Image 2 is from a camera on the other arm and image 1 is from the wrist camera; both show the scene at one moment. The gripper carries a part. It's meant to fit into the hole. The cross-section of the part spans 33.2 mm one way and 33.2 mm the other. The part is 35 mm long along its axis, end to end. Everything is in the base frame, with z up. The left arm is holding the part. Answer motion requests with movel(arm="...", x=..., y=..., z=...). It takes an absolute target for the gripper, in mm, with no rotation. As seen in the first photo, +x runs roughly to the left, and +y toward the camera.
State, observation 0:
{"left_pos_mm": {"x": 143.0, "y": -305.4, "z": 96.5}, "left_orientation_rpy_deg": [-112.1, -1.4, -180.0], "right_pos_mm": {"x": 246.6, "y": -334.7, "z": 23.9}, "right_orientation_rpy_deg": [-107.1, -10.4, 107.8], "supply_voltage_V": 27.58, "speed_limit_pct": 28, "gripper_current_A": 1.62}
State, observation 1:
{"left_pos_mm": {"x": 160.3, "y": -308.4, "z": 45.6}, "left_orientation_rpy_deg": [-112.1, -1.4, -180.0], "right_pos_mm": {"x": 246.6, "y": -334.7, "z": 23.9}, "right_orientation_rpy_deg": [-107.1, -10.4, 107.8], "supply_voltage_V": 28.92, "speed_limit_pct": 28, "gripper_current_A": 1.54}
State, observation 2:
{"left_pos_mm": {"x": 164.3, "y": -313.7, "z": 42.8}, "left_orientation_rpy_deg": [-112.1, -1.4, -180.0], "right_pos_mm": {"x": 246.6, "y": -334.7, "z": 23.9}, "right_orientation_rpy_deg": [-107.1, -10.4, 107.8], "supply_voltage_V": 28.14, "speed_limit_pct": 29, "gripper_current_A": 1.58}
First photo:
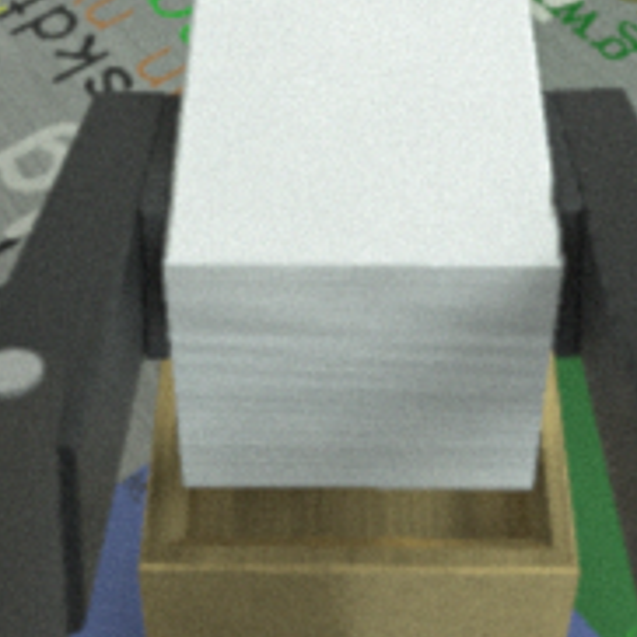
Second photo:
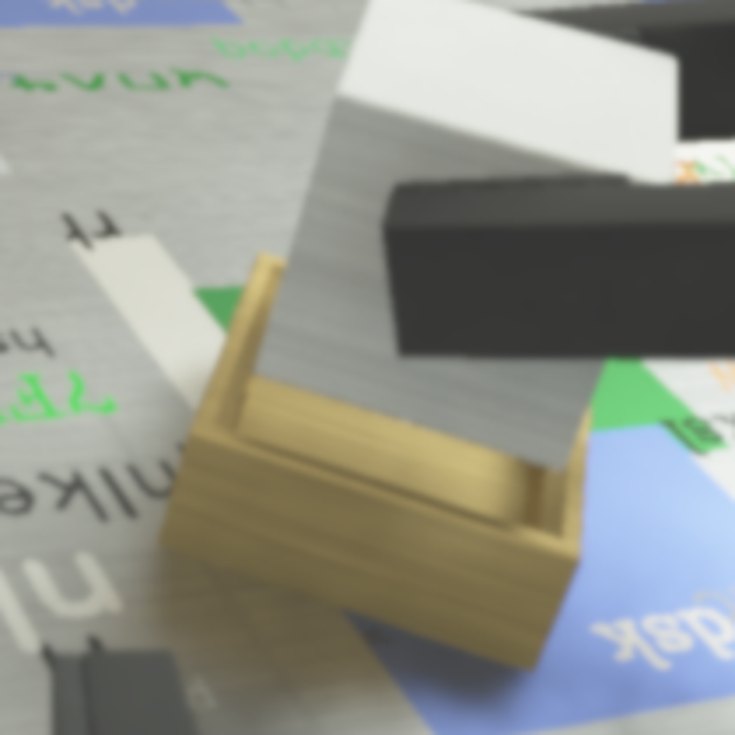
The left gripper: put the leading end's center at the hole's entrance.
movel(arm="left", x=164.1, y=-313.9, z=36.5)
